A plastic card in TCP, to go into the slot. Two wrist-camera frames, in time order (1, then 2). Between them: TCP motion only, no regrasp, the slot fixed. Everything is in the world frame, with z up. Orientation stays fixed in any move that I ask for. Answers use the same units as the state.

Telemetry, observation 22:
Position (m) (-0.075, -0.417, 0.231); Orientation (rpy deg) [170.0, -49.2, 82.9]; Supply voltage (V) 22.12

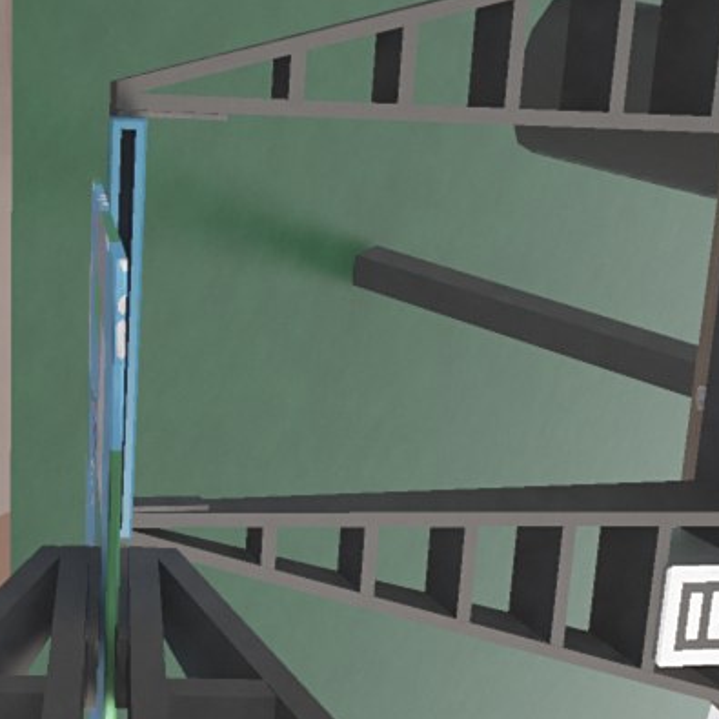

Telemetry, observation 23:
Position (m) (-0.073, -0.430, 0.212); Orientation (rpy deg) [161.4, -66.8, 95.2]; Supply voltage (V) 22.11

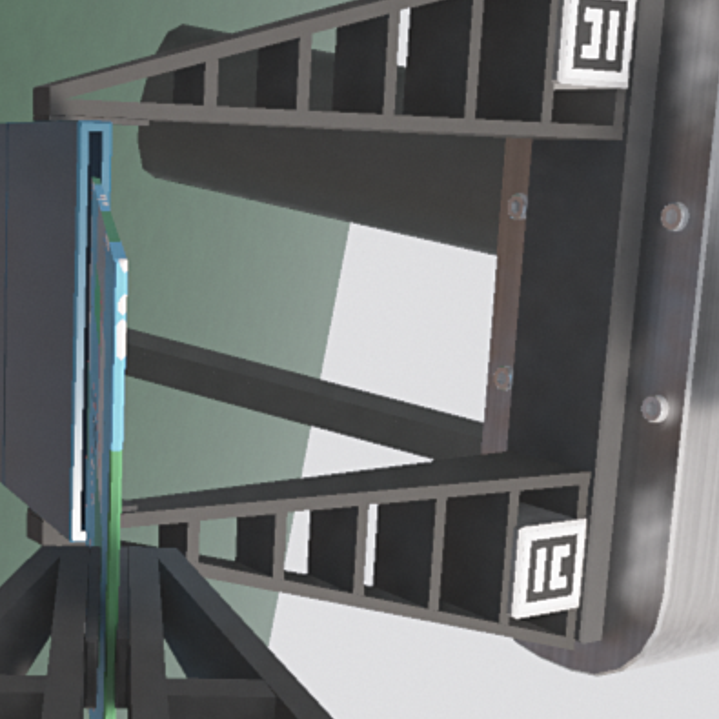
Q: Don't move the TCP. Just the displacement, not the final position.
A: (0.000, 0.000, 0.000)

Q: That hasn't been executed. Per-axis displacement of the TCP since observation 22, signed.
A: (0.002, -0.013, -0.019)
